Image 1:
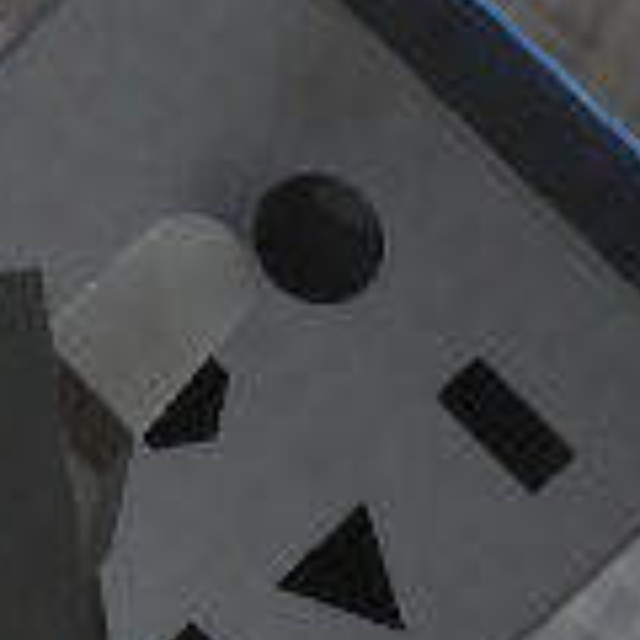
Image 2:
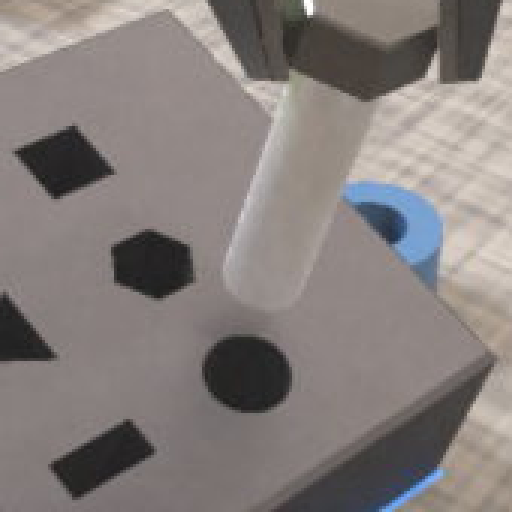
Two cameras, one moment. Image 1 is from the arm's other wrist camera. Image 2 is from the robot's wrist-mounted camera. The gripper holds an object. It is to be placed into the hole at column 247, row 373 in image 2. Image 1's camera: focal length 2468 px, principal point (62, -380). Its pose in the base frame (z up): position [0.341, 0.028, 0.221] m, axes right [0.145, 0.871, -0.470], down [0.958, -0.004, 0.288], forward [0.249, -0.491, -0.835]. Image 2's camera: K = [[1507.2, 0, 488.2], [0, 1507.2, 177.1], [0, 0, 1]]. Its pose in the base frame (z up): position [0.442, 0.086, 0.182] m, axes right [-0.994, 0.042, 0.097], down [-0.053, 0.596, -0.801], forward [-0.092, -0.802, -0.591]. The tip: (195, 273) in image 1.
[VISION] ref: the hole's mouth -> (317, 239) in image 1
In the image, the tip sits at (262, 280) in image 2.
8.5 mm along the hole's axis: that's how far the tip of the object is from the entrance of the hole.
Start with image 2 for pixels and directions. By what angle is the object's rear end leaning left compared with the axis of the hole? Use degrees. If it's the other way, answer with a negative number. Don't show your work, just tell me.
-2

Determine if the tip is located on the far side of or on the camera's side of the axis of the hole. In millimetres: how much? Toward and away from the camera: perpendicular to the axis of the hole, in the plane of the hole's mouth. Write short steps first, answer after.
Image 2: tip at (262, 280), hole at (247, 373)
Image 1: tip at (195, 273), hole at (317, 239)
Let g be the gap along the axis, d the offset away from image 2's camera, and s the offset to the right in image 2
s ≈ -2.1 mm
In image 2 it looks 12.4 mm out along the axis: 0.57 g + 0.82 d + 0.01 s = 12.4
In image 1 it looks -7.5 mm across the axis (right is positive): -0.91 d - 0.42 s = -7.5
Solving: g = 8.5 mm, d = 9.2 mm
So: 9.2 mm to the far side

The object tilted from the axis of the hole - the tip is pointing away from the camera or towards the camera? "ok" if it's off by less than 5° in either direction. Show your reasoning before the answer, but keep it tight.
If it were straight, the object would be seen about 38° from end-on
It's seen about 40° from end-on
Its rear end leans 40 - 38 = 2° away from the camera, so its tip points towards the camera
So: ok
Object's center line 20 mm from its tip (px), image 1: (125, 347)
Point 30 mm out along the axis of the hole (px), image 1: (241, 360)
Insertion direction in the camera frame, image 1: [0.30, -0.09, 0.95]
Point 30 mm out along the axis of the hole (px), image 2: (293, 238)
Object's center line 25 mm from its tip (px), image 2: (308, 157)
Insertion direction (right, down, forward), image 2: [-0.30, 0.64, 0.71]
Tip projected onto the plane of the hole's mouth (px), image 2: (250, 316)
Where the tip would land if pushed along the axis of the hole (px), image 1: (218, 242)

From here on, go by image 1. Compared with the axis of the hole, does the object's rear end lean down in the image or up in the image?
Up
